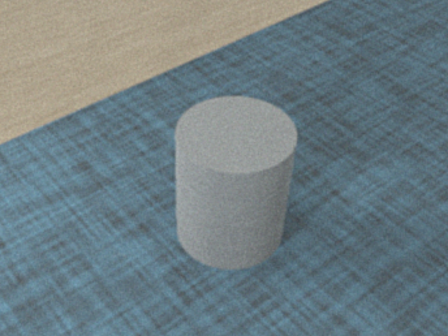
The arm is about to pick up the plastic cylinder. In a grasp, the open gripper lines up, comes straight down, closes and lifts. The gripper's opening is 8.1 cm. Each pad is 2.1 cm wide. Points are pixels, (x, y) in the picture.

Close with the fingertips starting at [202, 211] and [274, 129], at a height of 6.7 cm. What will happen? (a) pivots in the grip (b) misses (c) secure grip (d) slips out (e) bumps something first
e
